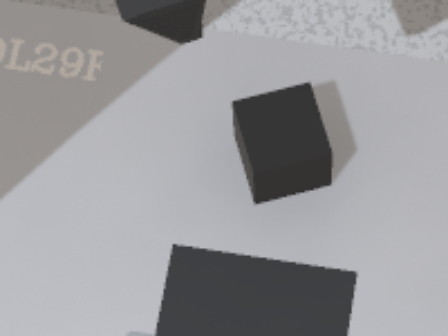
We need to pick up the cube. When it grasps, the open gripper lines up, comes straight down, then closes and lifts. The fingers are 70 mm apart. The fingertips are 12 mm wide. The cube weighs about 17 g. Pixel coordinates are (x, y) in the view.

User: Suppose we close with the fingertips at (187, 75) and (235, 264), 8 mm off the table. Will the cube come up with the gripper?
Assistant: No.
